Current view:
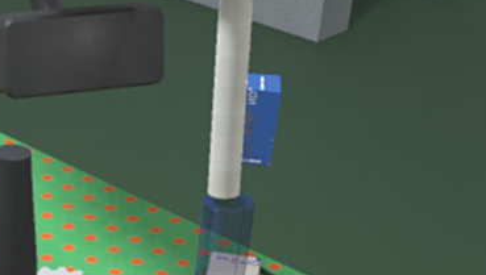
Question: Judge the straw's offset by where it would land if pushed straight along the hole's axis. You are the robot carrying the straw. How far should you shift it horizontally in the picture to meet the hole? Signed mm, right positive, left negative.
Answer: +2.2 mm
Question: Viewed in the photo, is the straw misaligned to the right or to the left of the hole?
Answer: Left
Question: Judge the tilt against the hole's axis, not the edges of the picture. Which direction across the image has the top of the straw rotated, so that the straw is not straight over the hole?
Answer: Left
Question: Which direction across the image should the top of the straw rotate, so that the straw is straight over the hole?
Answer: Right
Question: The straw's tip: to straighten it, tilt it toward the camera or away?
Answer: Away, by 5°.
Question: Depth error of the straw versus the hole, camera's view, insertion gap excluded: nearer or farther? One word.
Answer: nearer
